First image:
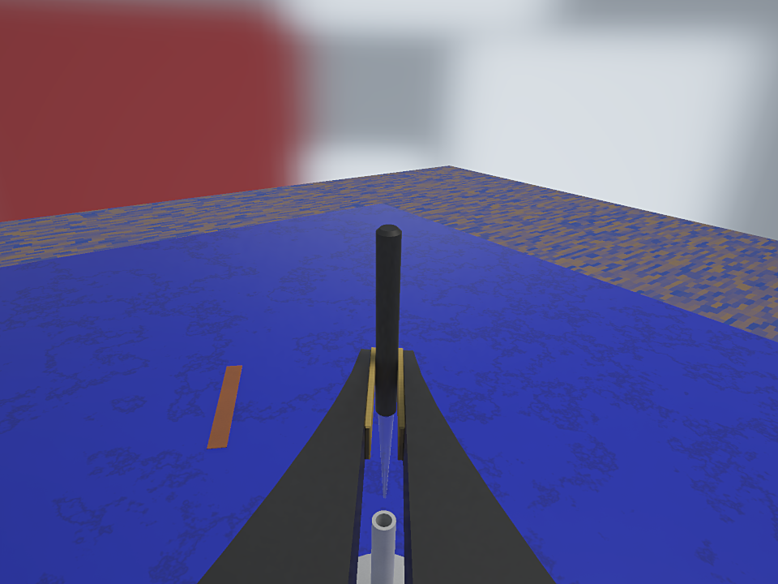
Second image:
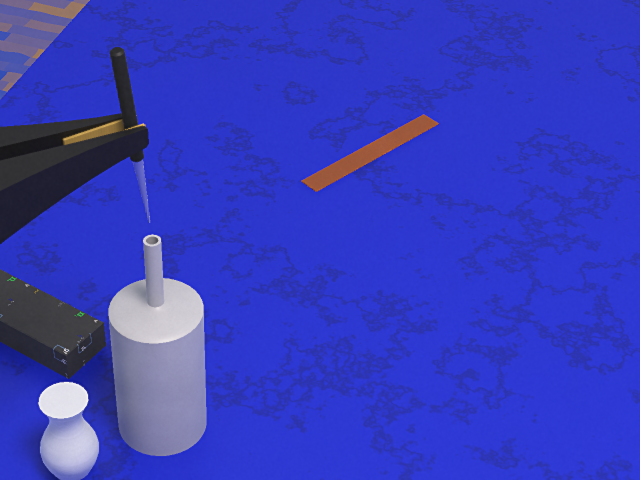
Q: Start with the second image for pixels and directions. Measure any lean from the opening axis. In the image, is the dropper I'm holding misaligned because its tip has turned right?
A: Yes

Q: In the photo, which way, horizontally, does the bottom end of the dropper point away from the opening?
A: Right

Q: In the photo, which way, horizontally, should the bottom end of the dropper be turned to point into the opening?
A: Left

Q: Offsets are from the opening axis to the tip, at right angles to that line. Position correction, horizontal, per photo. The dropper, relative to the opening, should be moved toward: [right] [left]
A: Right

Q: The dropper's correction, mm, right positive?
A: 0.8 mm

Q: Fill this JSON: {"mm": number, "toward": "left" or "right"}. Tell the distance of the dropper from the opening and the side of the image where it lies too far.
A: {"mm": 0.8, "toward": "left"}

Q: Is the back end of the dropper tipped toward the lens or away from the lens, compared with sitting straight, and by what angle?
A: Toward the lens, 2°
